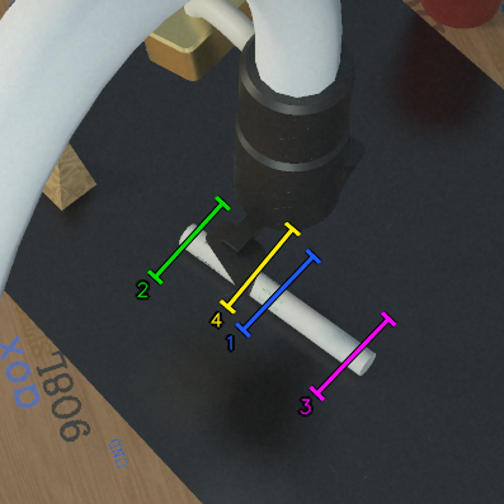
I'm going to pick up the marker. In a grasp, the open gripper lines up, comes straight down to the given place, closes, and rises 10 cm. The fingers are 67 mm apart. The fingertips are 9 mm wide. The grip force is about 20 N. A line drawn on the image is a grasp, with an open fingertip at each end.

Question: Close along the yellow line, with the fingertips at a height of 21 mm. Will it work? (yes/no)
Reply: no
